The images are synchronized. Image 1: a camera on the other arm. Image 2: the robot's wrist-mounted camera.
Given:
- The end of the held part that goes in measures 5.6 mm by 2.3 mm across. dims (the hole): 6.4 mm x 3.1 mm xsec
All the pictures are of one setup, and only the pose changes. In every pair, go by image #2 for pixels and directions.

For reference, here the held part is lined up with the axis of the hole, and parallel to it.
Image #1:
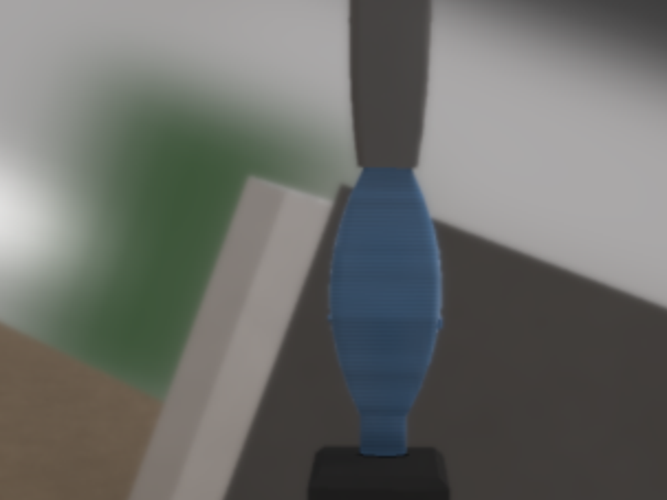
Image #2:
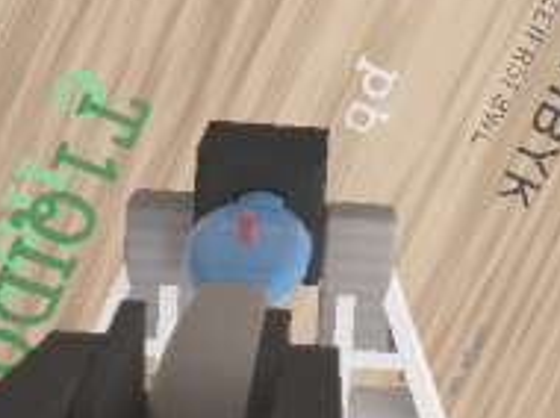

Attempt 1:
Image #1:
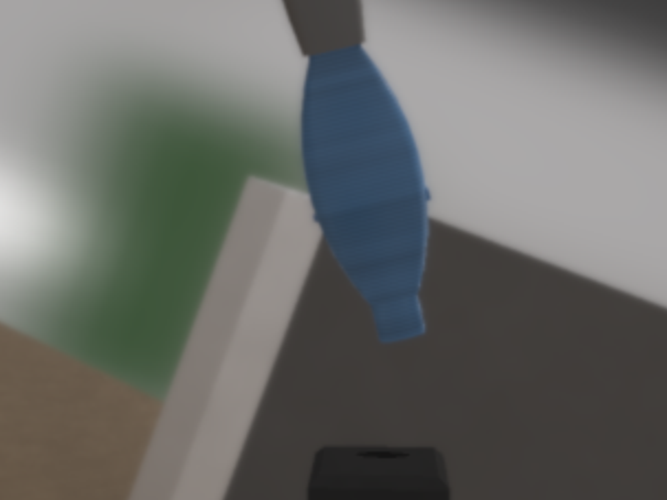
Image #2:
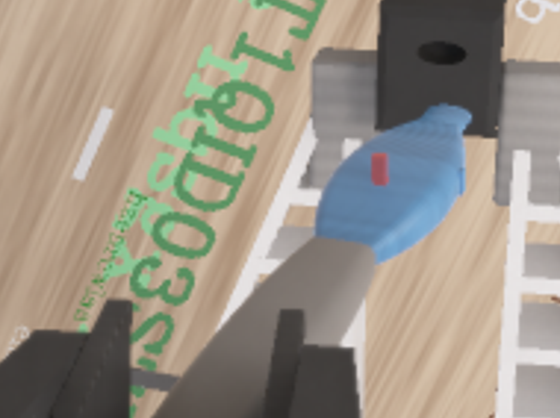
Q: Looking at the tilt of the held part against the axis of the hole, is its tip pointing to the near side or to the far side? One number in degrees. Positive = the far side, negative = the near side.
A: -11
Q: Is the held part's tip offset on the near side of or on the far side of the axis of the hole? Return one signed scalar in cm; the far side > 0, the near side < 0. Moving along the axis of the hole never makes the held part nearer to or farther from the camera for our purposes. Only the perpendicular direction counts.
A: 0.3

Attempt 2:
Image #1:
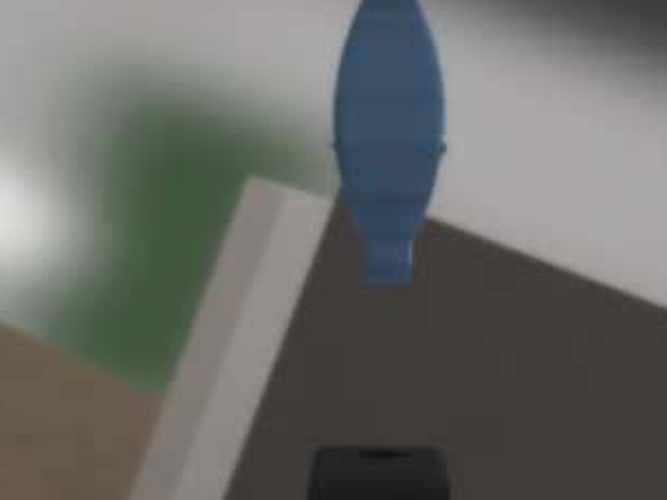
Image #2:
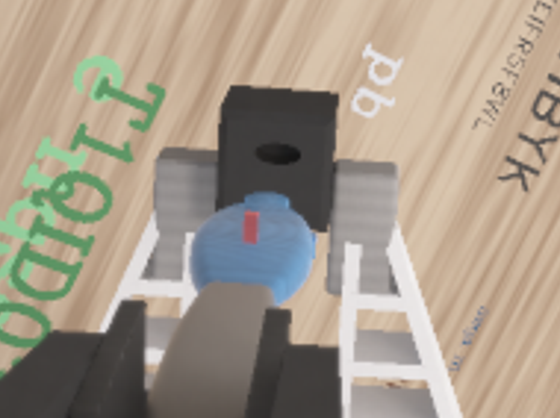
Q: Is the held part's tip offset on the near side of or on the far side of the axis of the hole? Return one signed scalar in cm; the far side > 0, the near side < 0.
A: 0.0

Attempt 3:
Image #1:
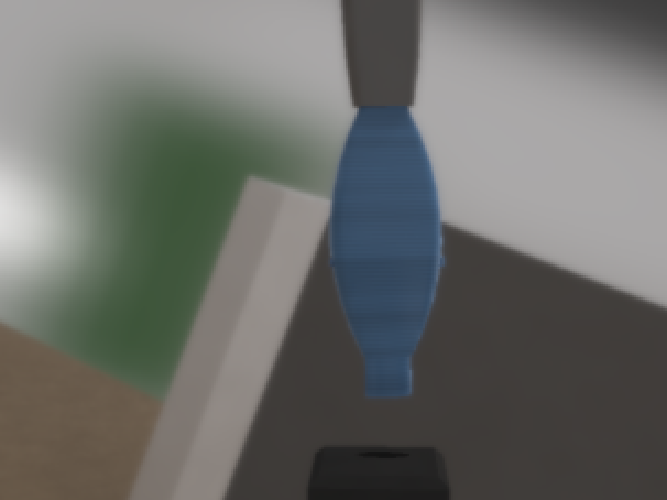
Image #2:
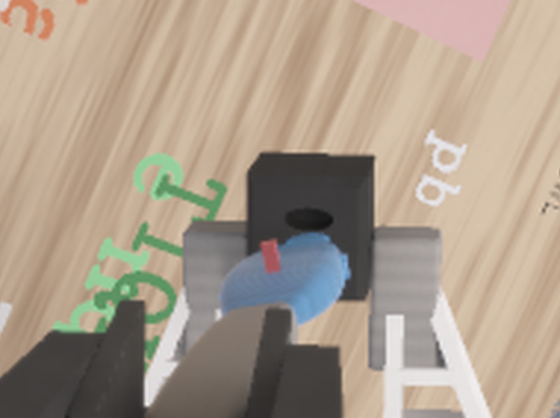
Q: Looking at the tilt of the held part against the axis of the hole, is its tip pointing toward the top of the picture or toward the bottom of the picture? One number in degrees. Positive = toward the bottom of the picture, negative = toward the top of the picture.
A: 1
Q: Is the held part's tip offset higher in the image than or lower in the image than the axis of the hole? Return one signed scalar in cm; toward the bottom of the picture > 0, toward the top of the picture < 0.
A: 0.1

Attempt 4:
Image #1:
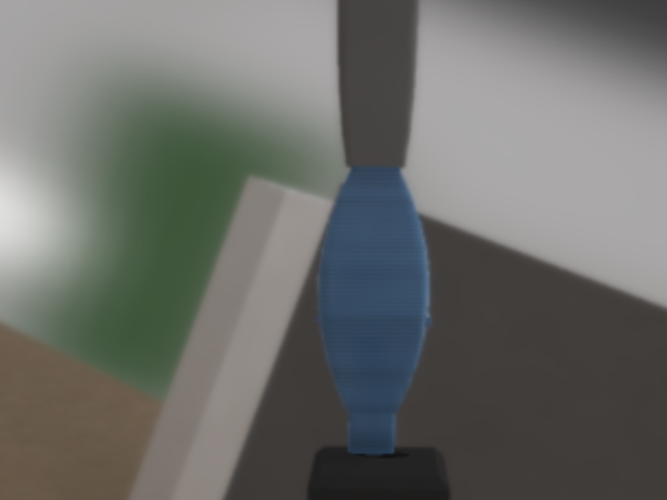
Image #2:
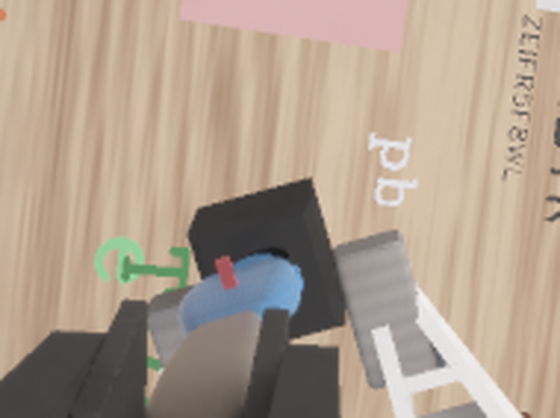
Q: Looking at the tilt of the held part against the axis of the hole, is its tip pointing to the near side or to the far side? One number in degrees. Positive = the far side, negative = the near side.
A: 3
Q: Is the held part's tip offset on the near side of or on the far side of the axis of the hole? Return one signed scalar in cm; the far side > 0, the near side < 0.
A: 0.1
